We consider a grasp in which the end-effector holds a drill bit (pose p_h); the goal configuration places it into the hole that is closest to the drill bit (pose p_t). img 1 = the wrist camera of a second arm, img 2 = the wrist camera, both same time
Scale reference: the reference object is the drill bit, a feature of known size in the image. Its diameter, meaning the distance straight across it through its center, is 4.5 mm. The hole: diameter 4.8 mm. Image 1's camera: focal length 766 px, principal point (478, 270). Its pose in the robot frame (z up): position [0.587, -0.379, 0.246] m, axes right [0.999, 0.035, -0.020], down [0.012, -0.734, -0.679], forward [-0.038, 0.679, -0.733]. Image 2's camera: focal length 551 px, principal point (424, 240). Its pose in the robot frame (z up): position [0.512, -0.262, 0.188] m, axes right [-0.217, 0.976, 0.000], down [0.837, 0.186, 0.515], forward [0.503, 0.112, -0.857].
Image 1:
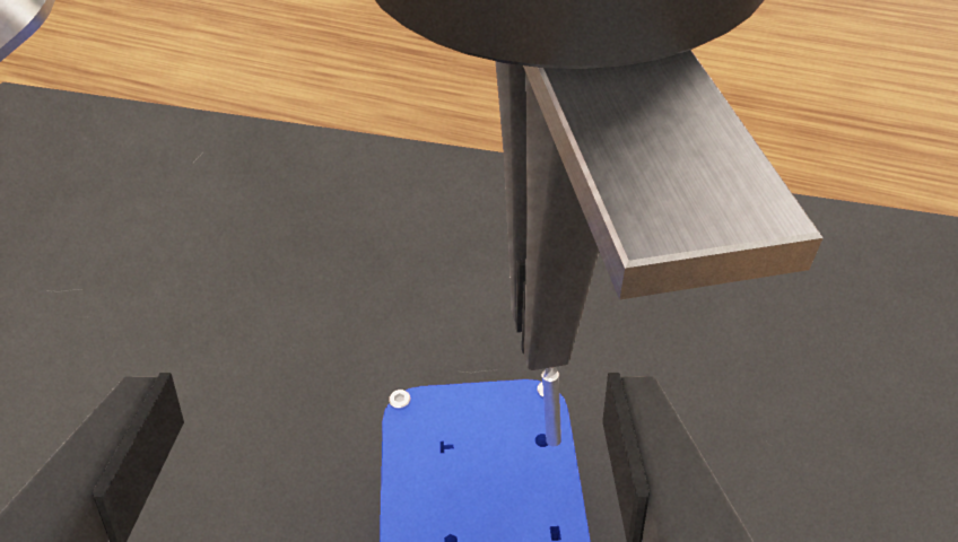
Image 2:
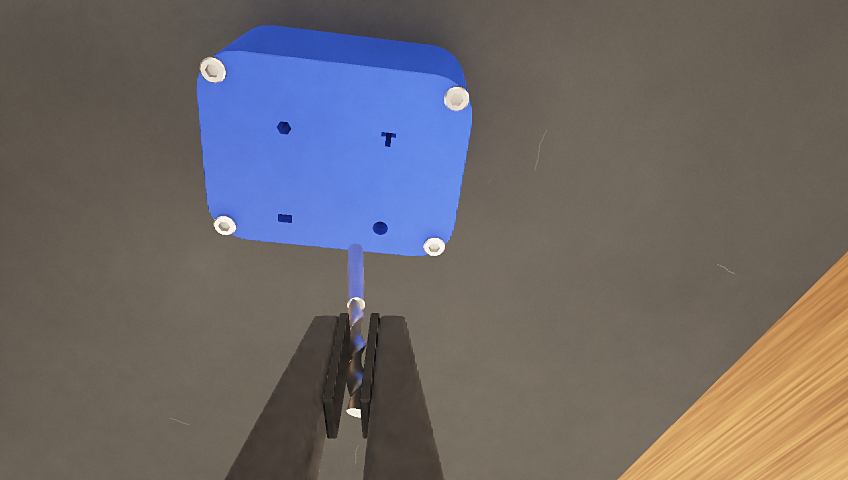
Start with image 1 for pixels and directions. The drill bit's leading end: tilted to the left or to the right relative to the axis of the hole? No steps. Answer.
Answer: right
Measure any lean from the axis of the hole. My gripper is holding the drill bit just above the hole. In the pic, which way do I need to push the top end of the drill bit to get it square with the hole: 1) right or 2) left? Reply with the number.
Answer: 1
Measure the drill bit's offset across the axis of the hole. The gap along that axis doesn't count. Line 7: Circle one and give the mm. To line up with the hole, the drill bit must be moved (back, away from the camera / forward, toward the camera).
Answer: Back, away from the camera, 6.0 mm
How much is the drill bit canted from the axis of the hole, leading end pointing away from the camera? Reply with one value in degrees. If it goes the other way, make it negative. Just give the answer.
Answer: -5
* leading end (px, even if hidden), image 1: (553, 441)
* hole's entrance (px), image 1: (542, 440)
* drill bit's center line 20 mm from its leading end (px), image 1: (551, 397)
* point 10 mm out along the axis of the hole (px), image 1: (544, 423)
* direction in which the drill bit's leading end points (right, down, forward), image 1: [0.10, 0.75, 0.66]
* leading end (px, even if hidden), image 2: (355, 249)
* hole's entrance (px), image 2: (380, 228)
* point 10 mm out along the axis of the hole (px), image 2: (377, 244)
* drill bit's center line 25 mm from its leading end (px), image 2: (356, 295)
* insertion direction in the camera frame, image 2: [0.00, -0.51, 0.86]
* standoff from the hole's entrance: 10.4 mm
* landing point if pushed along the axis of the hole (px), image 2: (359, 231)
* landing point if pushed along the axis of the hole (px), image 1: (552, 459)
